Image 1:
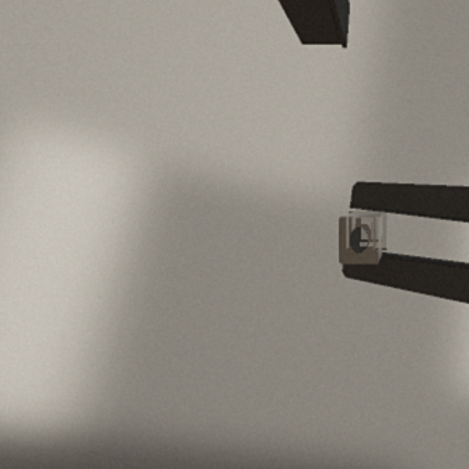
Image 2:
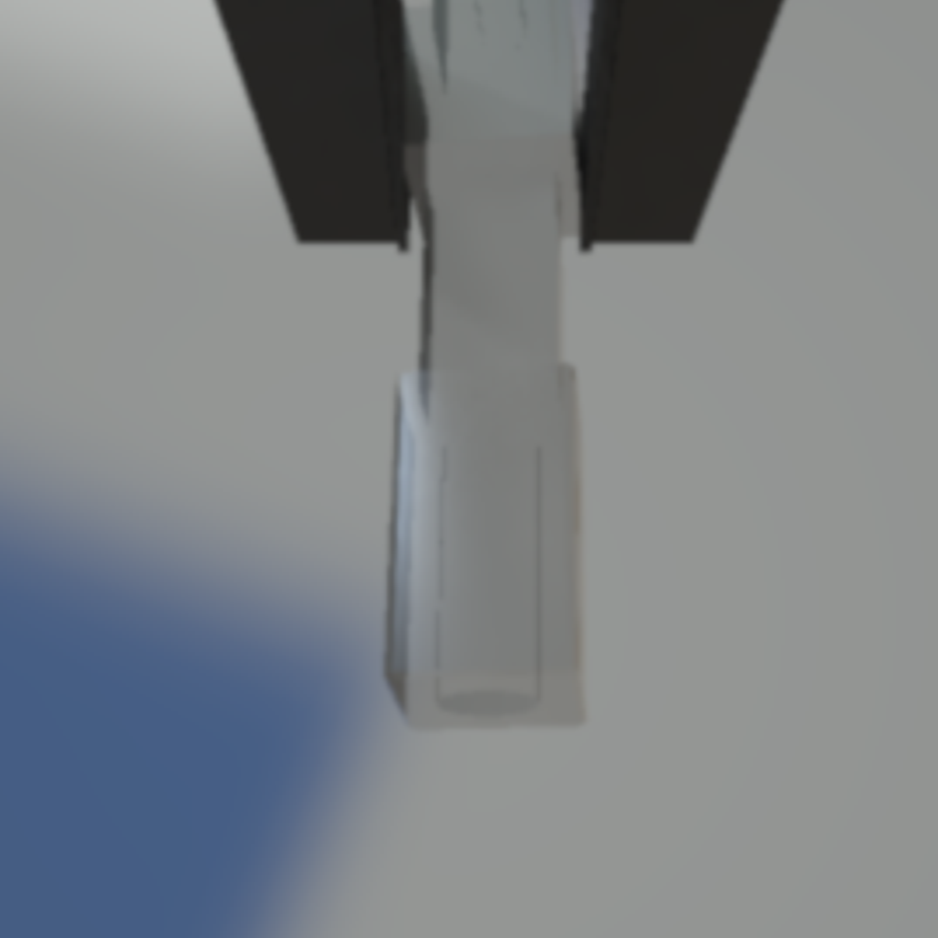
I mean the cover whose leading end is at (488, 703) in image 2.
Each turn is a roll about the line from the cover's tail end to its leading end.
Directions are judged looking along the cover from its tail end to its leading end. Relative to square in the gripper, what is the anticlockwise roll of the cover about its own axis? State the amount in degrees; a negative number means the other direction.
-7

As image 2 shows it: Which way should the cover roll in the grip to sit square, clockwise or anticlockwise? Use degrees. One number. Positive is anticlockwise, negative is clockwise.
-7

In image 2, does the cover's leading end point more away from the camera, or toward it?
Toward

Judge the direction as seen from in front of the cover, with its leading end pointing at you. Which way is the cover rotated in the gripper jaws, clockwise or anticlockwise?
Anticlockwise

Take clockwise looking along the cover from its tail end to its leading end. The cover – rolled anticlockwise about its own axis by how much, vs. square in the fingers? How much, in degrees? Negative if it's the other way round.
-7
